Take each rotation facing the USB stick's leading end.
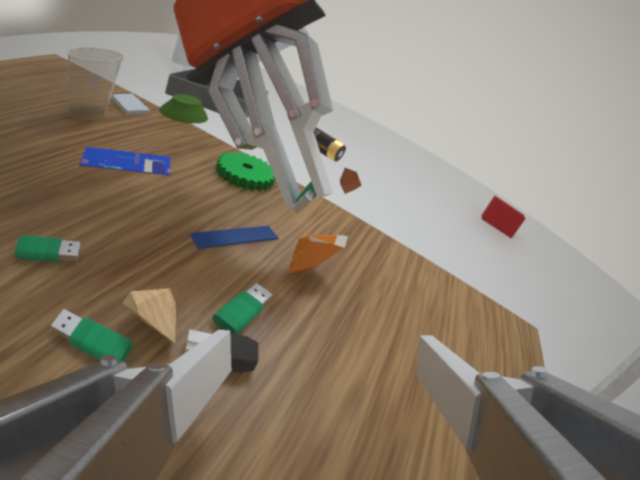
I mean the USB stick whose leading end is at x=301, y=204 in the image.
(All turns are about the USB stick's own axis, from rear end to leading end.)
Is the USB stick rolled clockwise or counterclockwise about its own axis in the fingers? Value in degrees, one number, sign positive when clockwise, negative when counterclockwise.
-20
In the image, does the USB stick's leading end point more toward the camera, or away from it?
toward
